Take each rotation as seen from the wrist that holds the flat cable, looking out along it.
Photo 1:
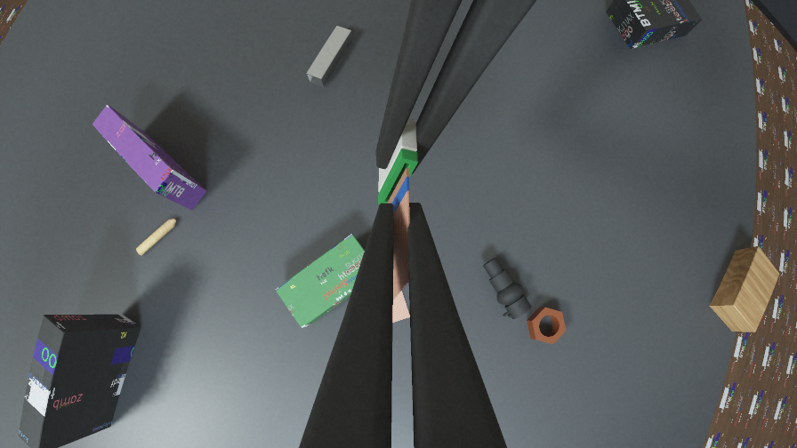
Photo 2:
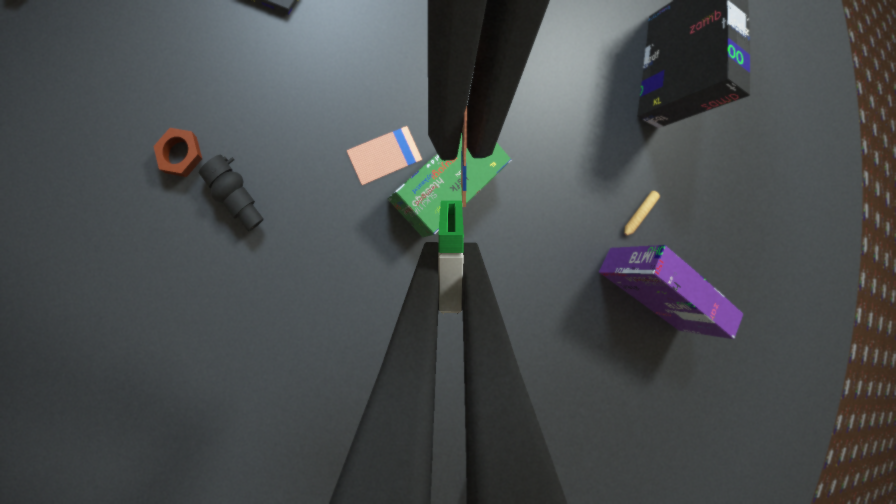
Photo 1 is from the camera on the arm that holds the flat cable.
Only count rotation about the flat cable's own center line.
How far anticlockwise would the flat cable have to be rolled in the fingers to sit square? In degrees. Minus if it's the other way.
20
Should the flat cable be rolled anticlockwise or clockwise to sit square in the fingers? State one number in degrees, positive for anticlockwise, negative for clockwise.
20
